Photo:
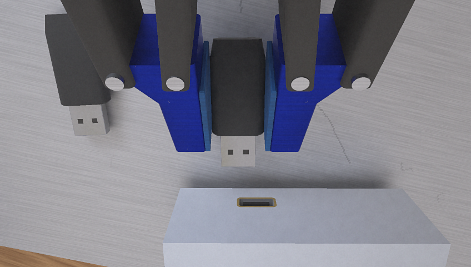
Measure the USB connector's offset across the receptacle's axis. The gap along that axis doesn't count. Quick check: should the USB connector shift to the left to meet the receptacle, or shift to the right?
It should shift to the right.
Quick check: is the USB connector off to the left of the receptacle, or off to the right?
It's off to the left.
